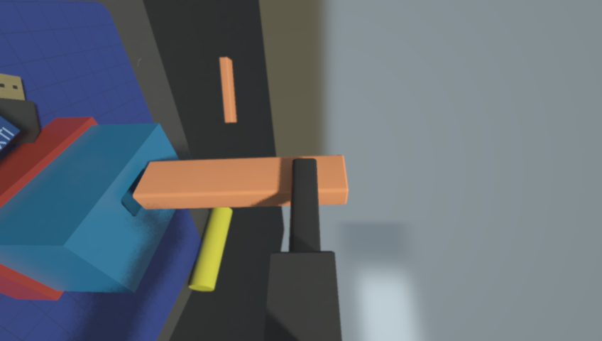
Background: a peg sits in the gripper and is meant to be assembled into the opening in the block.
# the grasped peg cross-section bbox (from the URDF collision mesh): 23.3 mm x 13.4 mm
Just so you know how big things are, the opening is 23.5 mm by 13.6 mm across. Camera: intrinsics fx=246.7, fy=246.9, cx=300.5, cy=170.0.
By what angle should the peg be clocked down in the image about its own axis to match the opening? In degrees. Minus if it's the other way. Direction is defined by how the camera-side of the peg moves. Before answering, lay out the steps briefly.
Across its tip, its midline runs from (139, 202) to (155, 169)
Matched to the opening, that would run from (137, 201) to (156, 170)
So it's rolled about 6° down in the image
Answer: -6

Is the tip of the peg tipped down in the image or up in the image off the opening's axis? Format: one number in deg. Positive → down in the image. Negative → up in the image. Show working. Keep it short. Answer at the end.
Tip at (147, 184)
50 mm back along its center line: (240, 182)
If it were straight, that would be at (240, 184)
The difference has a component of 2.4 px up in the image
At about 1.94 px/mm, that's 2.4 / 1.94 = 1.2 mm
Its rear end leans asin(1.2 / 50) = 1° that way, so its tip points down in the image
Answer: 1

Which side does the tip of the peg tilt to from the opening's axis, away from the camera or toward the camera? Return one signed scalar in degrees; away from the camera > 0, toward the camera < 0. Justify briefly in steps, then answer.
If it were straight, the peg would be seen about 54° from end-on
It's seen about 55° from end-on
Its rear end leans 55 - 54 = 1° away from the camera, so its tip points toward the camera
Answer: -1
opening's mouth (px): (140, 191)
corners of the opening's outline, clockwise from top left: (144, 167), (156, 183), (135, 217), (120, 201)
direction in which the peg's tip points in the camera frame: [-1.00, 0.03, 0.05]
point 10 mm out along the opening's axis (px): (158, 191)
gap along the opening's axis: 4.0 mm
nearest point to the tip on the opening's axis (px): (147, 191)
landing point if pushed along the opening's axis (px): (140, 185)
